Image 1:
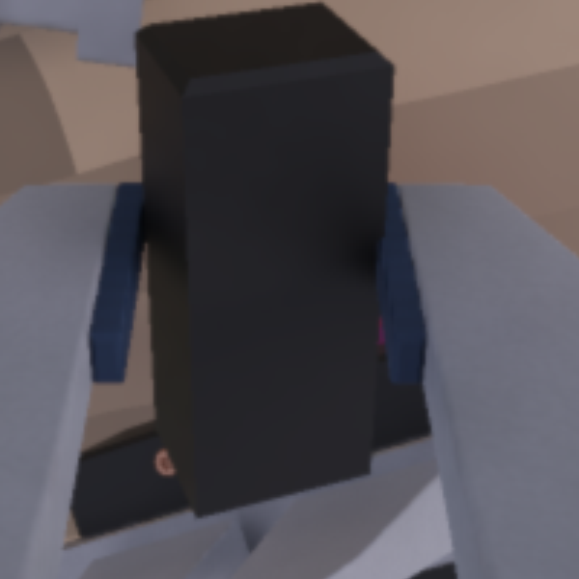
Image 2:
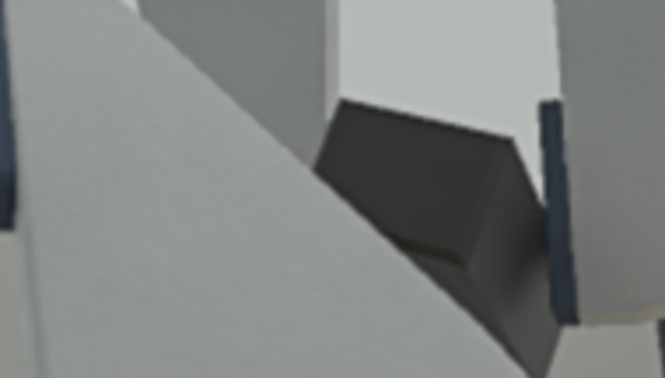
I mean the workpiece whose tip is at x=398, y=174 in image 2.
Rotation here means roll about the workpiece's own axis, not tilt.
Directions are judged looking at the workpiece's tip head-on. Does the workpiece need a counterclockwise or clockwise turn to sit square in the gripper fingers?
Counterclockwise
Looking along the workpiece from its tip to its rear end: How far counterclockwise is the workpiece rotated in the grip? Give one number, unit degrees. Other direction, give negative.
-20
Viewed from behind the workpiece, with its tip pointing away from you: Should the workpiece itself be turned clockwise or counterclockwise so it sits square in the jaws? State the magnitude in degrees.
Clockwise, 20°
